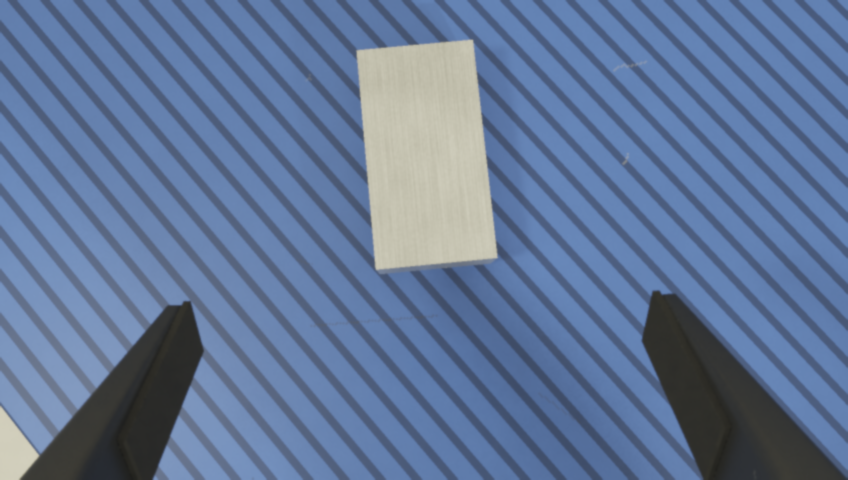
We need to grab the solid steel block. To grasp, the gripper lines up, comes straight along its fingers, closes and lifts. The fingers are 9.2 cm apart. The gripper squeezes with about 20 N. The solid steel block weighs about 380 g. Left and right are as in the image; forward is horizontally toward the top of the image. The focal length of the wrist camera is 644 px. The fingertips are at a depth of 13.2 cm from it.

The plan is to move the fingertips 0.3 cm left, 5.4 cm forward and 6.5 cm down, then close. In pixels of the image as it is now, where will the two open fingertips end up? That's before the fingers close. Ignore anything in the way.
(267, 151) and (558, 145)

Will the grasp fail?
No.
